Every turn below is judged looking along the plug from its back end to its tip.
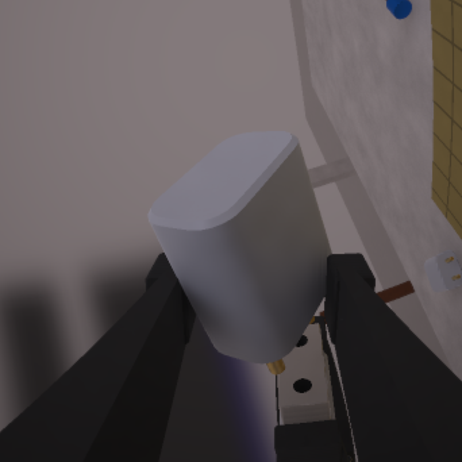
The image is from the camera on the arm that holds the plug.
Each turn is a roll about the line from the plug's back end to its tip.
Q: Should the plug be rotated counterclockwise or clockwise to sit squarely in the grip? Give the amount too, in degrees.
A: counterclockwise, 29.8°

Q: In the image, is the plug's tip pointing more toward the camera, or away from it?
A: away
